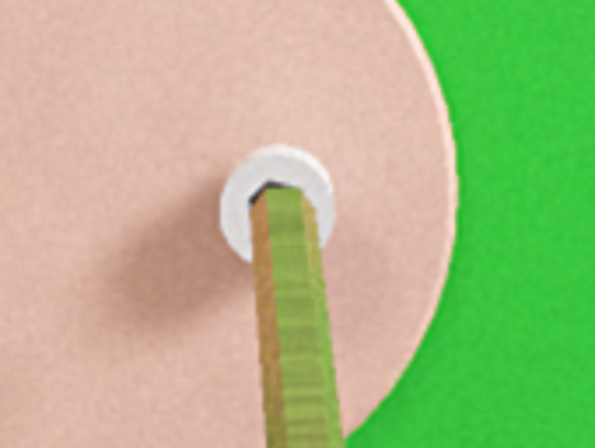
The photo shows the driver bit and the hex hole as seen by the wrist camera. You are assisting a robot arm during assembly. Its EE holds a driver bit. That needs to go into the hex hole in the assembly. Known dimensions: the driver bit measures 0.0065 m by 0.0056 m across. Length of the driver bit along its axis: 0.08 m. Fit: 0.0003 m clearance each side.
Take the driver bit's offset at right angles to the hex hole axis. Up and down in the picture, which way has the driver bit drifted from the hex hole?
Up

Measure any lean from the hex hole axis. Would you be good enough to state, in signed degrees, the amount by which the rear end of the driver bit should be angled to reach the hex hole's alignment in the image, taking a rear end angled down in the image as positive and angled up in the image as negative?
-32°

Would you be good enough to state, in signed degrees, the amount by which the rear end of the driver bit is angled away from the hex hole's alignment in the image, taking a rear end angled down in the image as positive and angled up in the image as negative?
+32°

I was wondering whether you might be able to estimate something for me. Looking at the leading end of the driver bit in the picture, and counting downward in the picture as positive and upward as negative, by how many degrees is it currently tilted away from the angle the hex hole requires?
-32°

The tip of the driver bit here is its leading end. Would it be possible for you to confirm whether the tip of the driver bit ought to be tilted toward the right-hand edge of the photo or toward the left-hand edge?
It ought to be tilted toward the right-hand edge.

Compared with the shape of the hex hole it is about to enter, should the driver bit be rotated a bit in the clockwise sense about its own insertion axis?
Yes
